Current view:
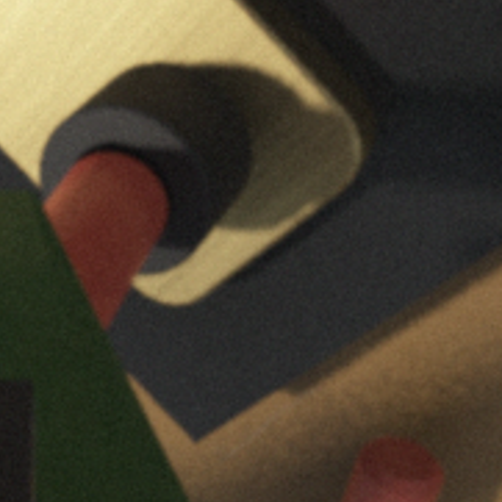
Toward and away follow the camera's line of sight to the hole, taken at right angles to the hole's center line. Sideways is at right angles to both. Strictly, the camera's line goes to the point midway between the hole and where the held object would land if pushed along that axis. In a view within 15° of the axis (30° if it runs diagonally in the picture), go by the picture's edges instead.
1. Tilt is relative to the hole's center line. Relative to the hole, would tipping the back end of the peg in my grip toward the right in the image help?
No
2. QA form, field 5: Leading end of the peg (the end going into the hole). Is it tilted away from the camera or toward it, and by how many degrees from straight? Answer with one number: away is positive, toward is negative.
4°
